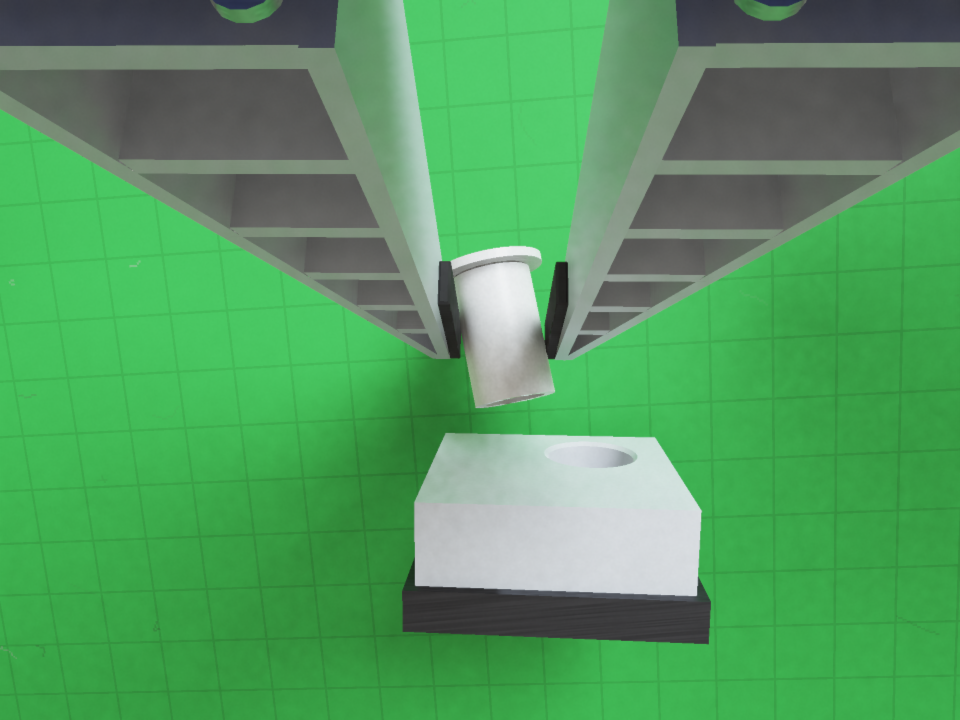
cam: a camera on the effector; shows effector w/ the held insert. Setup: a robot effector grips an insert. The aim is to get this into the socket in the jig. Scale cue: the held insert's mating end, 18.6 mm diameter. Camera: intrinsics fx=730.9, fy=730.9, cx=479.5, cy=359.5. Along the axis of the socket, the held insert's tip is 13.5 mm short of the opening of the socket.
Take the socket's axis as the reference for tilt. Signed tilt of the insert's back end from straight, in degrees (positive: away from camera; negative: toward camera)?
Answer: +16°
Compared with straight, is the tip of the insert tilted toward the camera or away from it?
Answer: The tip is tilted 16° toward the camera.
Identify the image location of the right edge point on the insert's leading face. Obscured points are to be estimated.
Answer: (555, 391)
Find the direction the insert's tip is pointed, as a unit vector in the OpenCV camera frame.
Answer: [0.19, 0.97, -0.13]
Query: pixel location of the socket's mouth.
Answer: (590, 454)
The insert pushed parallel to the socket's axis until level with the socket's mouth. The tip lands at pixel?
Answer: (514, 456)
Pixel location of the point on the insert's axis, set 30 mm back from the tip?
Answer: (490, 275)
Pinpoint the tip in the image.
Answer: (515, 399)
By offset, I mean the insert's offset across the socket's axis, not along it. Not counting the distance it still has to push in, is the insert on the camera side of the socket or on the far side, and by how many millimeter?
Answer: On the camera side, 4.2 mm.
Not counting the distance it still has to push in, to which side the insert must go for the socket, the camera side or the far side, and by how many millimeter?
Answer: To the far side, 4.2 mm.
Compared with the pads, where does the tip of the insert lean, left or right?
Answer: right
